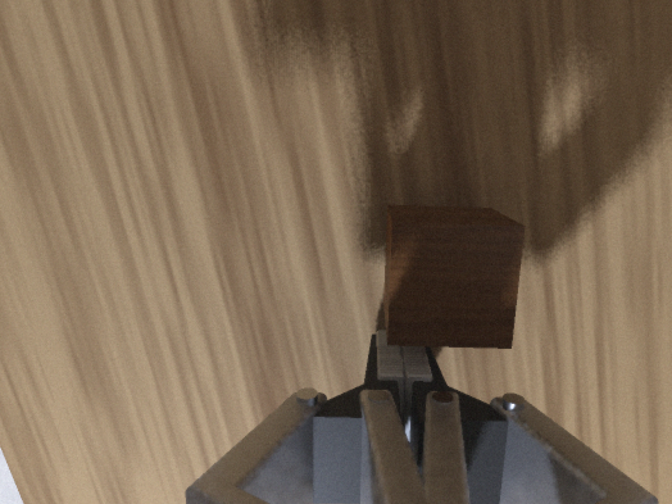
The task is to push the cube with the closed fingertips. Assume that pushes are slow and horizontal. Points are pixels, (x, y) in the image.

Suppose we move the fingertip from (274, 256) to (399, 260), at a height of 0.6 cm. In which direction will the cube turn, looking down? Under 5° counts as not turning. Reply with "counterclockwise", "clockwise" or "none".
none
